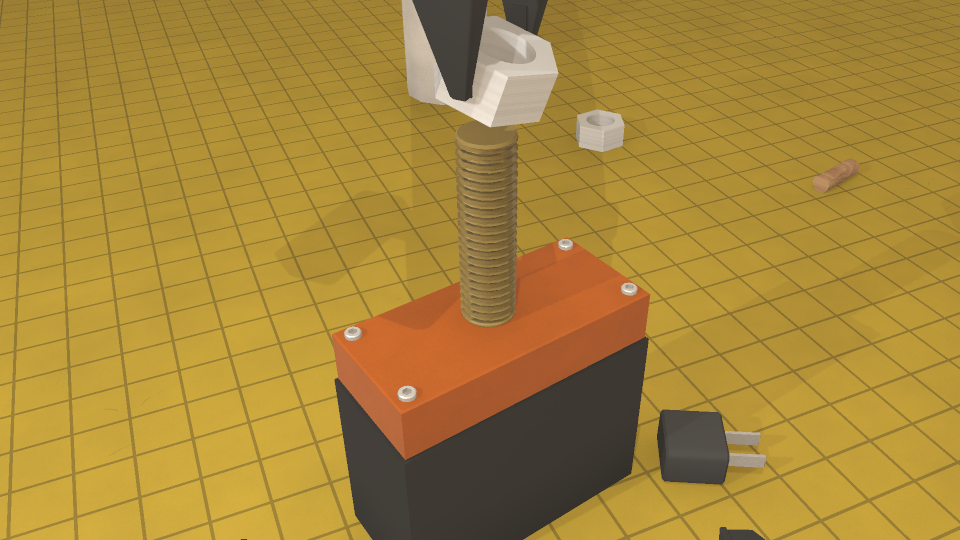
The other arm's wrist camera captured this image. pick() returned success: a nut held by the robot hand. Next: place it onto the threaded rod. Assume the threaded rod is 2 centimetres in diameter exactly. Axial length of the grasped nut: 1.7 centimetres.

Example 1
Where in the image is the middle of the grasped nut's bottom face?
[485, 94]
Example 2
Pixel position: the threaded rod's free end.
[486, 131]
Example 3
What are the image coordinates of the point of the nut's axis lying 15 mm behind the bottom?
[500, 50]
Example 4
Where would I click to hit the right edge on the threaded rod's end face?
[515, 131]
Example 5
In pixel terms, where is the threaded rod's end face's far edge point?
[486, 119]
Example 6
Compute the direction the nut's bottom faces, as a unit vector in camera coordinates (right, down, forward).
[-0.29, 0.72, 0.63]
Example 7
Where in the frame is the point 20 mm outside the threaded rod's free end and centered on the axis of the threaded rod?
[485, 70]
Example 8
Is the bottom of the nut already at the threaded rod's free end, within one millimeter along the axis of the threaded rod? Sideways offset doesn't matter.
no
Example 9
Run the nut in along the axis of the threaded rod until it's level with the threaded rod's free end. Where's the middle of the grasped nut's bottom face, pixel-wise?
[485, 128]
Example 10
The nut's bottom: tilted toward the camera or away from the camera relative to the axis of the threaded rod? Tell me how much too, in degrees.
away, 6 deg
